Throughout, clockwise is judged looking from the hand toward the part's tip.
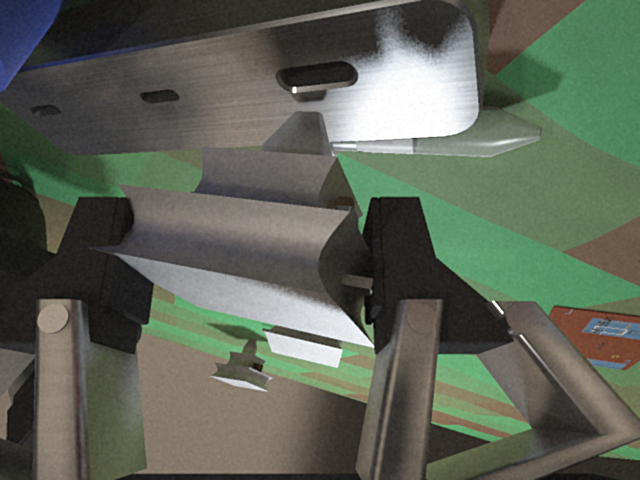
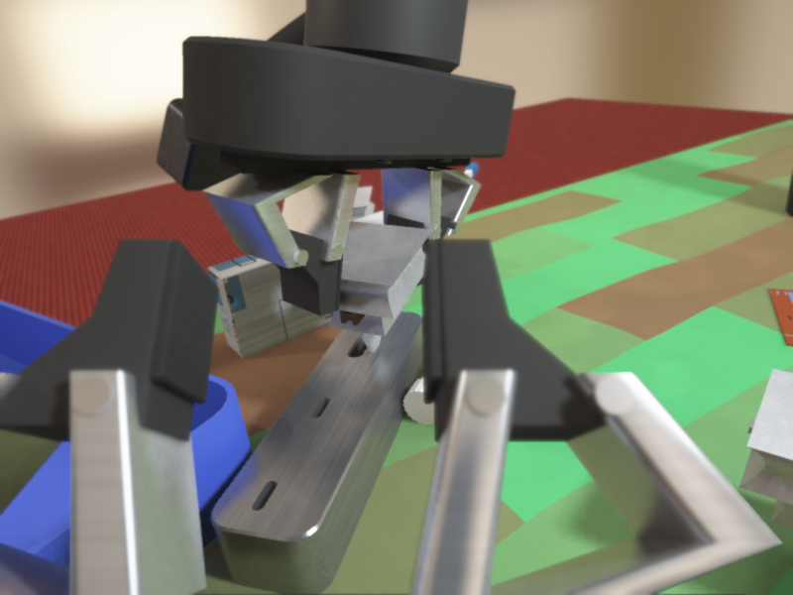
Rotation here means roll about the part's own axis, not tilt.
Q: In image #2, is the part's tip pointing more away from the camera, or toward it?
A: away
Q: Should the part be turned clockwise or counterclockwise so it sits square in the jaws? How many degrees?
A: clockwise, 17.2 degrees
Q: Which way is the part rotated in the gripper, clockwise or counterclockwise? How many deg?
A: counterclockwise, 17.2 degrees
